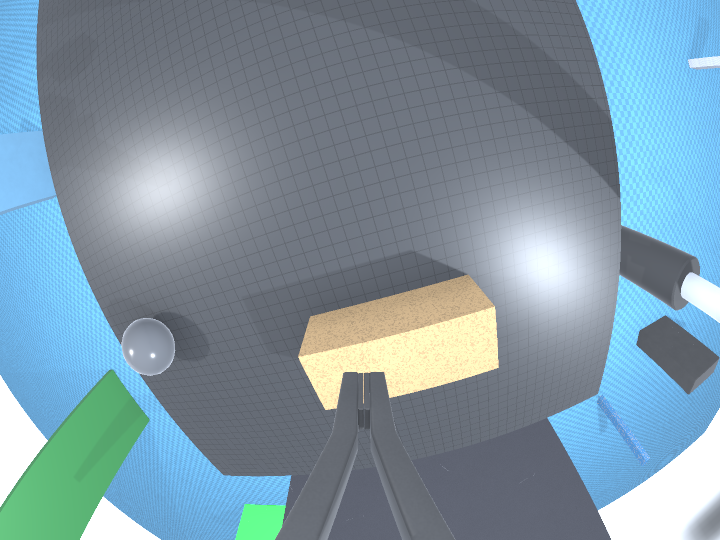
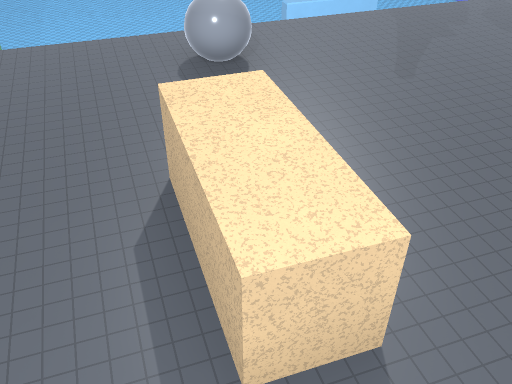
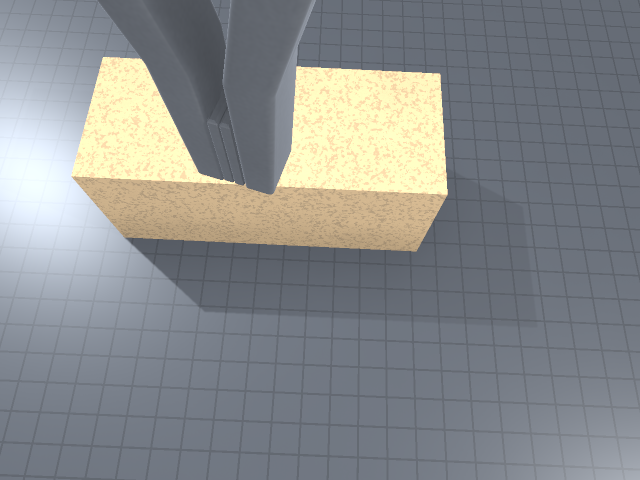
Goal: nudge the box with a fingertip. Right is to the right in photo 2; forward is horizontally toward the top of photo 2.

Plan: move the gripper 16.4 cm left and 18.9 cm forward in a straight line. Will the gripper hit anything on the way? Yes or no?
No
